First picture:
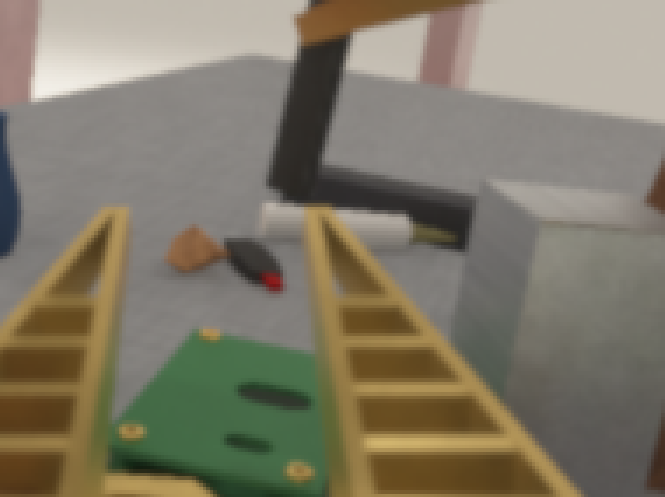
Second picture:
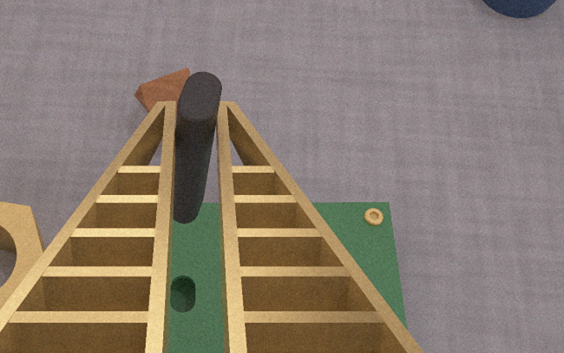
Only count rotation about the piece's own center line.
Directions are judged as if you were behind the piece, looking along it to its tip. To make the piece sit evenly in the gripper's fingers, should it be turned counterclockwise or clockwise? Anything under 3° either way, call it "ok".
counterclockwise

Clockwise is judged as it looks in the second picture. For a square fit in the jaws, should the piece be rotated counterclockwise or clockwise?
counterclockwise

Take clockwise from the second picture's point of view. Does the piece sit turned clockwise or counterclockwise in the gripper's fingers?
clockwise

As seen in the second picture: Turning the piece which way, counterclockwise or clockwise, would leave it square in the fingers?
counterclockwise

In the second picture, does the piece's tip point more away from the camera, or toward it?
away
